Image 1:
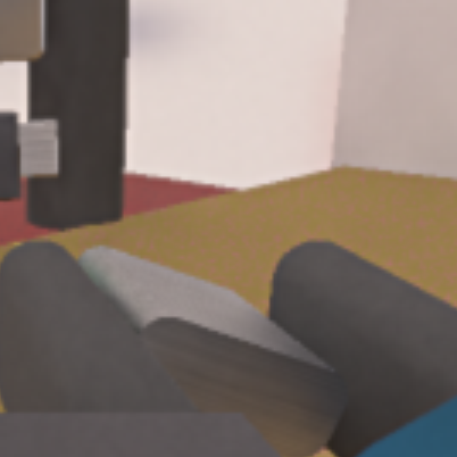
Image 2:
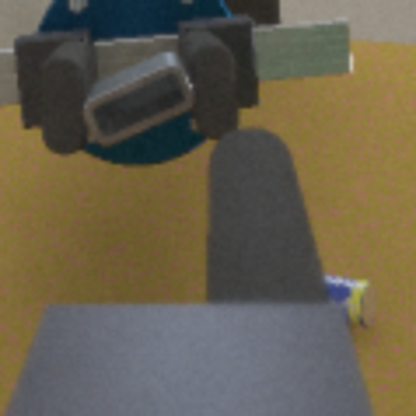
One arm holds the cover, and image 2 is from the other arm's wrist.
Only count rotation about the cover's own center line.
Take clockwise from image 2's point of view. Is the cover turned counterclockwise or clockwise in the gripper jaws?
counterclockwise
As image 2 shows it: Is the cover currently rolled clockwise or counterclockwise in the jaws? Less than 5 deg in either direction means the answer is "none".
counterclockwise
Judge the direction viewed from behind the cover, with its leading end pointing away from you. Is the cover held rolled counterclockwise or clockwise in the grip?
clockwise
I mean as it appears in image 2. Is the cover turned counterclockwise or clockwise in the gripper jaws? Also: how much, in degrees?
counterclockwise, 19 deg
